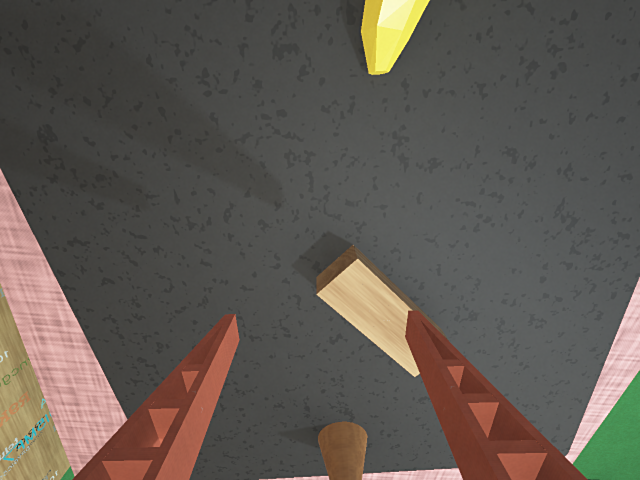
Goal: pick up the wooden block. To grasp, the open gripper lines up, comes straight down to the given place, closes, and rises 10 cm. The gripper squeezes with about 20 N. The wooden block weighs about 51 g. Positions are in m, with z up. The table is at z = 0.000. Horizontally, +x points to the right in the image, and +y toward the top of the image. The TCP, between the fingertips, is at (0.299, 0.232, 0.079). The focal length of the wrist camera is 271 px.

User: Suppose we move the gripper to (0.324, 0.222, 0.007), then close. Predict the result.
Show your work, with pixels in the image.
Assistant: Open fingertips: (304, 267) and (408, 265)
Their height above the table: 0.007 m
Way in: clear.
The fingers overlap it by 0.016 m from their tips.
They meet a corner or a slope.
That's too steep for friction to hold.
Answer: It slips out as the fingers close.
